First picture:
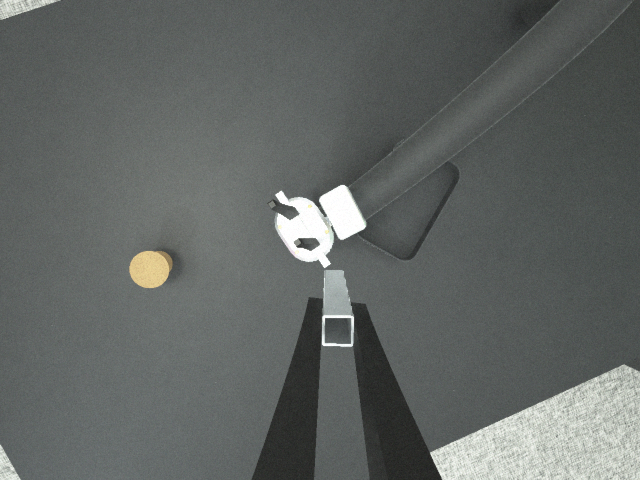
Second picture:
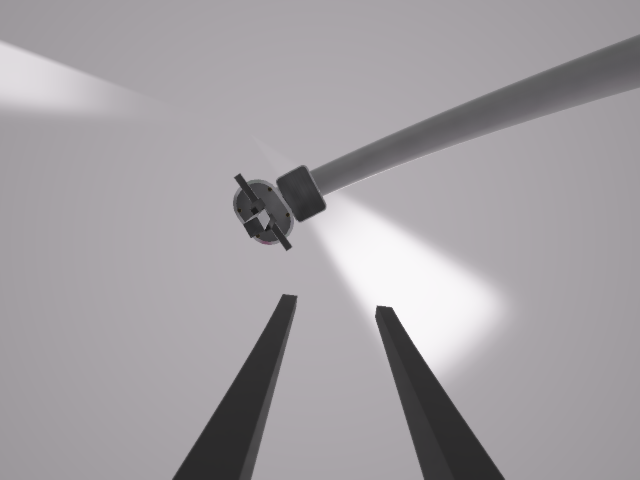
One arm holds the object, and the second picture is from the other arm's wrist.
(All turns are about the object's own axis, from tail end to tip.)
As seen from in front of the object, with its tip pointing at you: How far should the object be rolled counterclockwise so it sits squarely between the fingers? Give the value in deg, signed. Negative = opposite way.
6

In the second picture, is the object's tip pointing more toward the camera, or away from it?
toward
